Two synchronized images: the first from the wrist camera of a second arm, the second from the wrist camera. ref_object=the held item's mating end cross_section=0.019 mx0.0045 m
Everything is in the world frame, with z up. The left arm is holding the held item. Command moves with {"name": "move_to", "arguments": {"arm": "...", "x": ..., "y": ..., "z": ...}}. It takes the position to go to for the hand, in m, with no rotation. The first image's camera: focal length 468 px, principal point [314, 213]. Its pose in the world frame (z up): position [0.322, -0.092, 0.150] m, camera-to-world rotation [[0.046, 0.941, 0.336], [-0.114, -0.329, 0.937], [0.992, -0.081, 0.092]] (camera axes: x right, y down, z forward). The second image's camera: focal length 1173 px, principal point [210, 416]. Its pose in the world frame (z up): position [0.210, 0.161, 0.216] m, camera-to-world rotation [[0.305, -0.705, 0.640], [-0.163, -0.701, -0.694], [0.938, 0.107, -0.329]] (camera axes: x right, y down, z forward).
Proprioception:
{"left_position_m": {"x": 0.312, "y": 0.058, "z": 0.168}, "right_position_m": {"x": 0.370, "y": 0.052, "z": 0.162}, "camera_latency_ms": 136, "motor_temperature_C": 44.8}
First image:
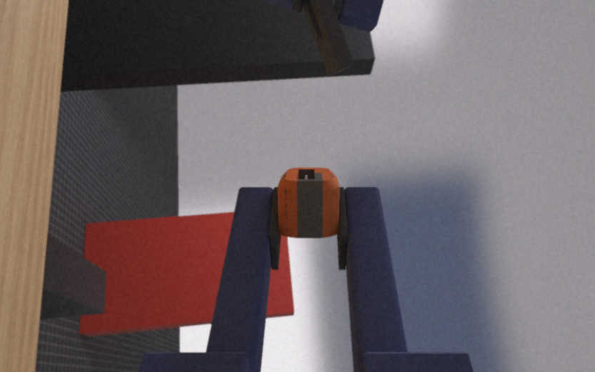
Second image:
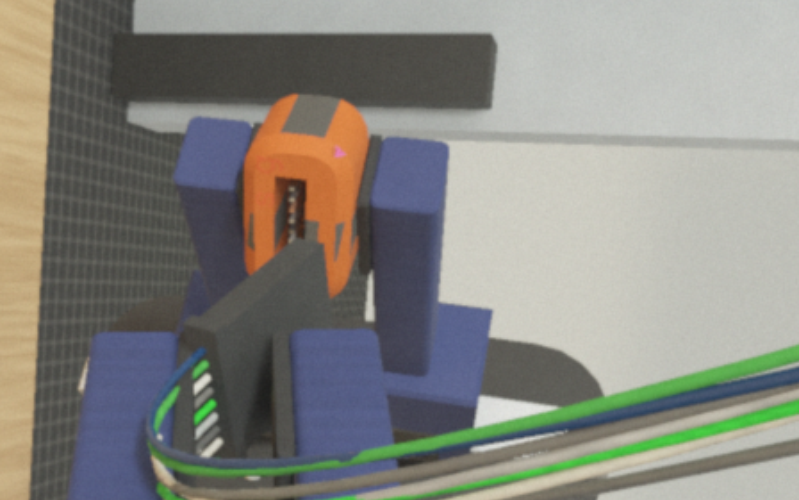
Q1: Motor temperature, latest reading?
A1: 44.8 C
